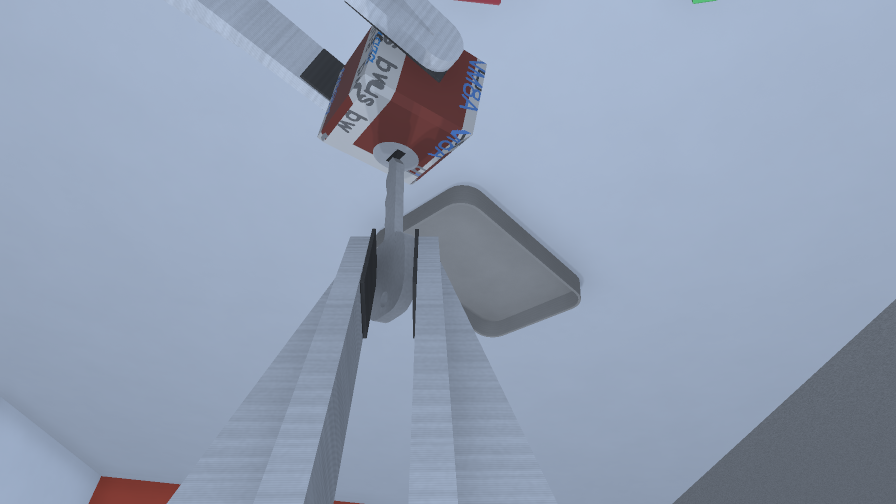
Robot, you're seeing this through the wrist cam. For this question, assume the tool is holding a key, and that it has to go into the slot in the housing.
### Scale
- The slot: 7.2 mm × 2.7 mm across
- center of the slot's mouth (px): (395, 156)
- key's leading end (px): (394, 160)
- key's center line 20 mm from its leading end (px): (392, 224)
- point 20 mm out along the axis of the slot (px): (378, 218)
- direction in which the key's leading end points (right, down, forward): [-0.01, -0.90, 0.44]
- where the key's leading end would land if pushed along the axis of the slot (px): (395, 156)

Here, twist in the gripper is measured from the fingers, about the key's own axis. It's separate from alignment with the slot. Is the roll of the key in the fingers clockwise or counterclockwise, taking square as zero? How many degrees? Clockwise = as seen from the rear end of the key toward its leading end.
30 degrees clockwise

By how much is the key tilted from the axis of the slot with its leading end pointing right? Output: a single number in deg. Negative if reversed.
-11

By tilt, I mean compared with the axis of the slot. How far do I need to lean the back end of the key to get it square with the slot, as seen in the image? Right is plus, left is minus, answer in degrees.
-11°
